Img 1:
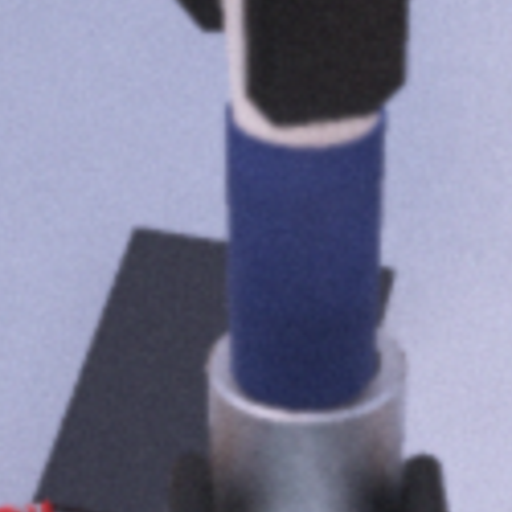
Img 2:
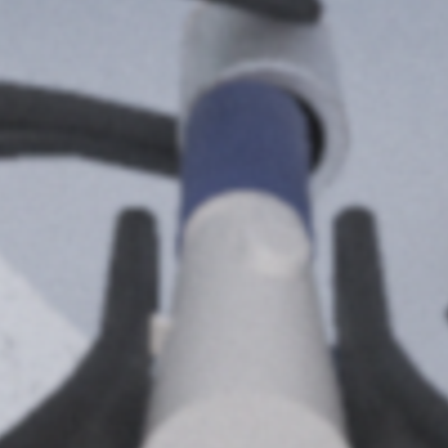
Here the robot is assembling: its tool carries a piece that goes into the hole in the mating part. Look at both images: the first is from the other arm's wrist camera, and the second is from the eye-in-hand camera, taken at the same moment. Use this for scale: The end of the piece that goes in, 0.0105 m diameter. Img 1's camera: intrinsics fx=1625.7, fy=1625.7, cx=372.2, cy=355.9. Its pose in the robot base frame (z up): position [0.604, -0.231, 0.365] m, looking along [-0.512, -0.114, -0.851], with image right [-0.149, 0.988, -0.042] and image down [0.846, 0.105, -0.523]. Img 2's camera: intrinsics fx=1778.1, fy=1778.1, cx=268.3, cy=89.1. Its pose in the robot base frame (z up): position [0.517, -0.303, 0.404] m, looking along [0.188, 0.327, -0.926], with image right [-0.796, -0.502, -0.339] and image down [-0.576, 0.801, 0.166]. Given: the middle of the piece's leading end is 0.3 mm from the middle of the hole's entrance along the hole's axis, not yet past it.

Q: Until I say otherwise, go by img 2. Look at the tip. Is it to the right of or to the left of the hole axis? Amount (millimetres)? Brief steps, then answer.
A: Tip at (245, 133), hole at (264, 142)
Gap along the axis ≈ 0.3 mm
Pushed straight in, it lands at (245, 132)
Its miss has a component of 18.4 px left
Scale that way ≈ 11.69 px/mm
Offset = 18.4 / 11.69 = 1.6 mm
Answer: 1.6 mm left

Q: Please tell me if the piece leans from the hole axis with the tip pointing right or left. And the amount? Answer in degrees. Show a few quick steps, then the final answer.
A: Tip at (245, 133)
30 mm back along its center line: (245, 313)
If it were straight, that would be at (255, 313)
The difference has a component of 9.7 px left
At about 14.32 px/mm, that's 9.7 / 14.32 = 0.7 mm
Its rear end leans asin(0.7 / 30) = 1° that way, so its tip points right
Answer: 1° right
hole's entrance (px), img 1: (308, 359)
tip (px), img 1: (302, 370)
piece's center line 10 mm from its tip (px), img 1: (304, 251)
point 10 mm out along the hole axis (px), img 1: (308, 240)
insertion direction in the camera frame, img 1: [-0.03, 0.84, 0.55]
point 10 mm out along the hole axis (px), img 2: (268, 195)
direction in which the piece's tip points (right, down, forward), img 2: [-0.01, -0.40, 0.92]
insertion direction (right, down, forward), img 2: [-0.03, -0.40, 0.92]
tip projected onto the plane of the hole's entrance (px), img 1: (302, 373)
